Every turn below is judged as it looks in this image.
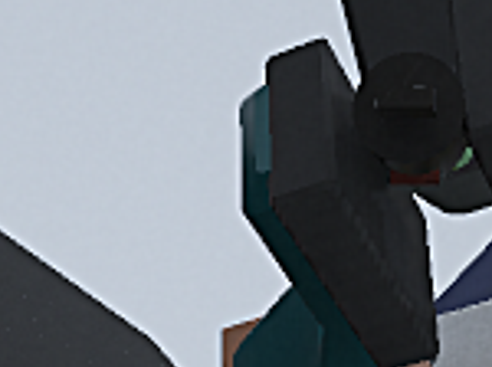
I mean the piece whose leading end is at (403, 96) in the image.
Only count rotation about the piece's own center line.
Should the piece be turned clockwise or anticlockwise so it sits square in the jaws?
anticlockwise
